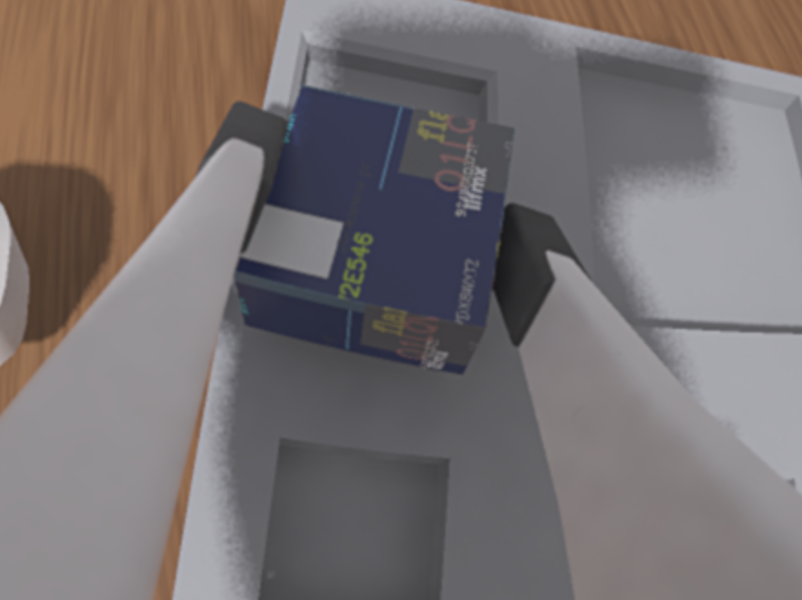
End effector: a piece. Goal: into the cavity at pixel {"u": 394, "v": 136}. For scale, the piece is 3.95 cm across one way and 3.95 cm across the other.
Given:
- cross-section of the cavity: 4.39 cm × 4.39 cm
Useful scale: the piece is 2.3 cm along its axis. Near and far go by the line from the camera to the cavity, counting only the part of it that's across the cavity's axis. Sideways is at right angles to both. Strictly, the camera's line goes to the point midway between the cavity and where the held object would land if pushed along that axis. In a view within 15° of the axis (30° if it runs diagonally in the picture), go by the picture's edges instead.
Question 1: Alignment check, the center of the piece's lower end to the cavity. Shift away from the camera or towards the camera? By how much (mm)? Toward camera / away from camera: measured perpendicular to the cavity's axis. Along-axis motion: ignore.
31.2 mm away

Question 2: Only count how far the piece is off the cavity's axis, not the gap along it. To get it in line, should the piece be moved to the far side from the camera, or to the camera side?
To the far side from the camera, 31.2 mm.

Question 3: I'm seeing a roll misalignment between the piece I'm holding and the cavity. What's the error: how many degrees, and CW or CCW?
8° CW

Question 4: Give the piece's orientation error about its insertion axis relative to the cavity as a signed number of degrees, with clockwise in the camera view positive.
8°

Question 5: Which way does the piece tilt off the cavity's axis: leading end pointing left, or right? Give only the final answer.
right

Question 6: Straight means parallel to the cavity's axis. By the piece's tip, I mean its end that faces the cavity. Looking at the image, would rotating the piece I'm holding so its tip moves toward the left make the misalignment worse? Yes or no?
No

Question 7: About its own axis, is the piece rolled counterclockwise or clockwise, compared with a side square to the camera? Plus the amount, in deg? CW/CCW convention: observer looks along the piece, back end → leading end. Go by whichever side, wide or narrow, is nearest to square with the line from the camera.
6° clockwise

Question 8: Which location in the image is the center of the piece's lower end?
(376, 258)

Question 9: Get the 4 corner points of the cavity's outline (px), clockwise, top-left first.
(309, 38), (489, 76), (489, 242), (279, 206)

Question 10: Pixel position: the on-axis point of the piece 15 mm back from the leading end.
(381, 219)

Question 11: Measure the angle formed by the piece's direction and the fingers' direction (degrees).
54

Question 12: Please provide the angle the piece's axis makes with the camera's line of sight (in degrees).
27

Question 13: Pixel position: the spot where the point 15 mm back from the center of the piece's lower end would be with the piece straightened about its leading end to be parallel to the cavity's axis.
(396, 225)

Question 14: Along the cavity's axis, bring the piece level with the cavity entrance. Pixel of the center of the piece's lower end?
(370, 269)
